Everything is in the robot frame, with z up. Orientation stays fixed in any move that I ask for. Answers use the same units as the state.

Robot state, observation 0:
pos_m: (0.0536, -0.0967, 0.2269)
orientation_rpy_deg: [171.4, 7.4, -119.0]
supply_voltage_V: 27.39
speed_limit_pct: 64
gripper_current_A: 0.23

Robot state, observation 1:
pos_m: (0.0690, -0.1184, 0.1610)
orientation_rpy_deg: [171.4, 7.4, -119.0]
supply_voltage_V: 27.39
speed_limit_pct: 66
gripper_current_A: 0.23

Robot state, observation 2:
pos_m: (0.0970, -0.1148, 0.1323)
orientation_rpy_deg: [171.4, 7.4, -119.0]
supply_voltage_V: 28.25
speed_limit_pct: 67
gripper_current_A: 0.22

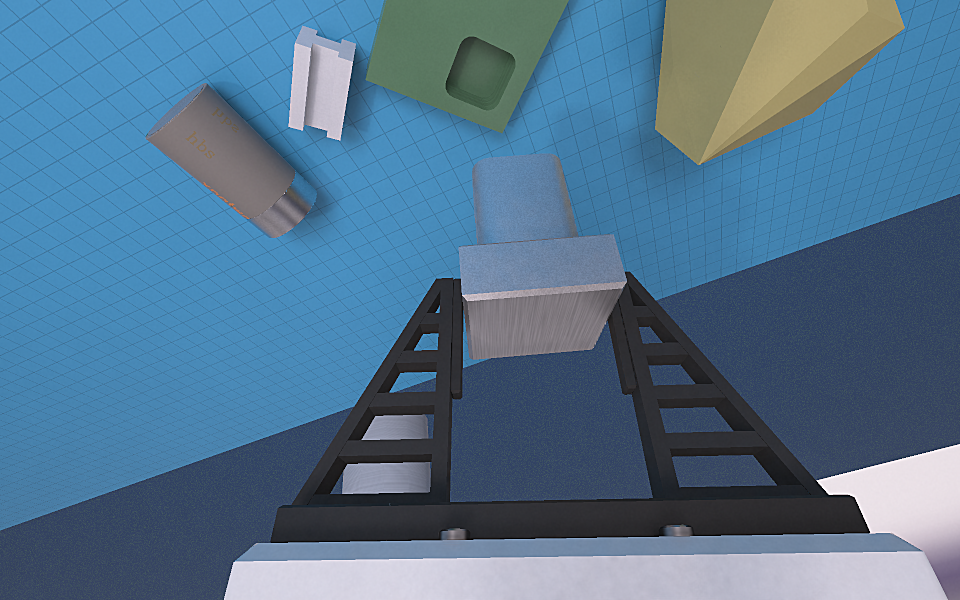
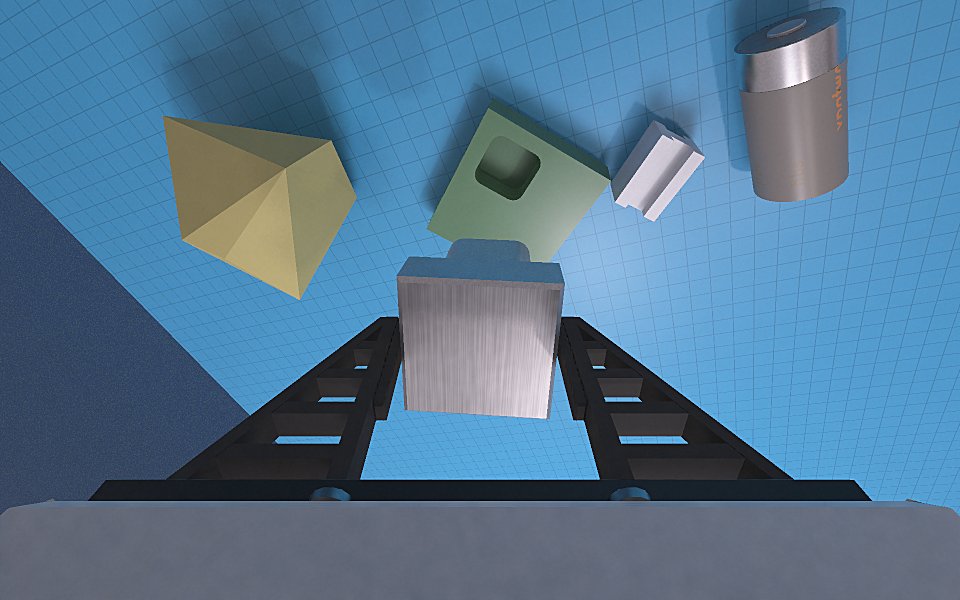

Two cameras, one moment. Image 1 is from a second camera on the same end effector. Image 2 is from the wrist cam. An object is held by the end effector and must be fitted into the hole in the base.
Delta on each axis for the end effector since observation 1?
(0.0280, 0.0036, -0.0287)
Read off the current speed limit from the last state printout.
67%
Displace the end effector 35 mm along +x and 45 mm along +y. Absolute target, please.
(0.1320, -0.0698, 0.1323)
